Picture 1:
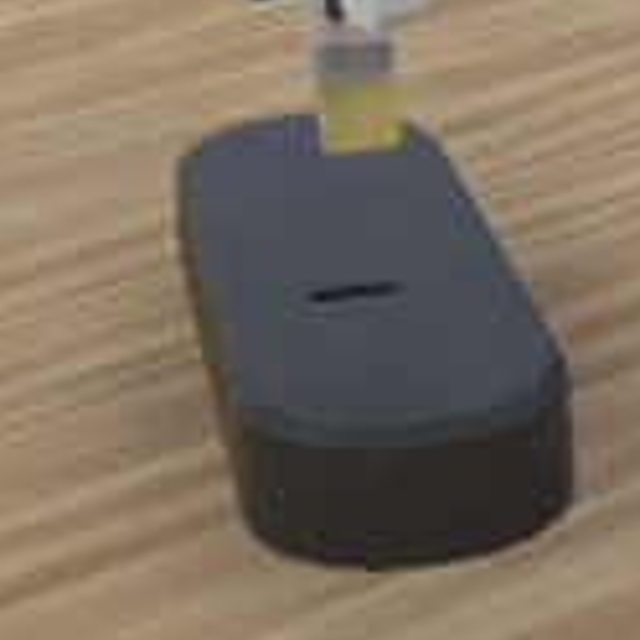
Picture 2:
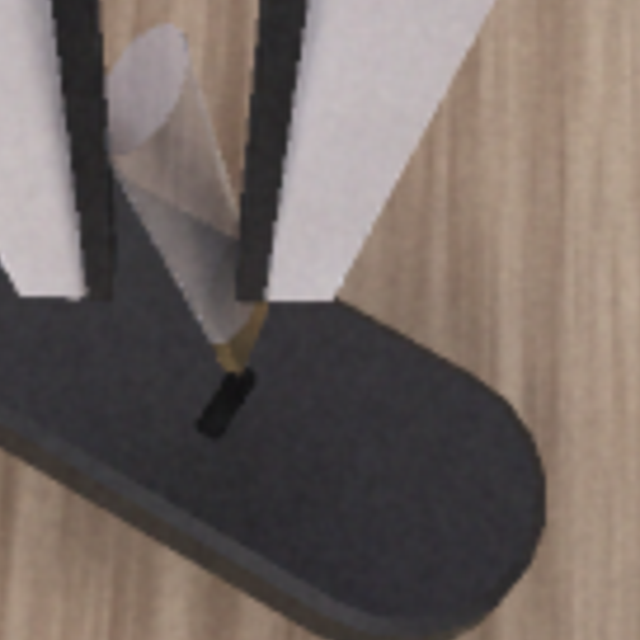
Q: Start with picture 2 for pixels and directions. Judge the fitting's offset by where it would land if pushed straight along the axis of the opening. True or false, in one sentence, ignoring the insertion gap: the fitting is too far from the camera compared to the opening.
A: True, it is too far from the camera.

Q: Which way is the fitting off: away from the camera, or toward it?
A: away

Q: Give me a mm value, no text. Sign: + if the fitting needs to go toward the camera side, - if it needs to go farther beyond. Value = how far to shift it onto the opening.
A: 0.9

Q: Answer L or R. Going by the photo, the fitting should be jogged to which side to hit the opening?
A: L

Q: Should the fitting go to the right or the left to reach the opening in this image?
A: The left

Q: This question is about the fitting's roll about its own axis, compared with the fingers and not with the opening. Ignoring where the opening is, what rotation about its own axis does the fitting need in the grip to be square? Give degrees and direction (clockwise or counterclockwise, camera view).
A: 20° counterclockwise

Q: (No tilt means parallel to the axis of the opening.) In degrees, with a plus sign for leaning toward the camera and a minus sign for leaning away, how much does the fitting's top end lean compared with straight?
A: -7°

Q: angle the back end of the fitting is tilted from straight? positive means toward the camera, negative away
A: -7°

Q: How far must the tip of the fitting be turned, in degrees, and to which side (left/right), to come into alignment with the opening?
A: 15 degrees, left

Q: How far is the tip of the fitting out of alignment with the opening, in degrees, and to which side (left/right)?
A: 15 degrees, right

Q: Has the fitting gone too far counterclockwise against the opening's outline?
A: Yes

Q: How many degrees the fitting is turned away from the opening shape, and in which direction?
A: 12° counterclockwise

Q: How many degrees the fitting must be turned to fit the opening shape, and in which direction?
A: 12° clockwise
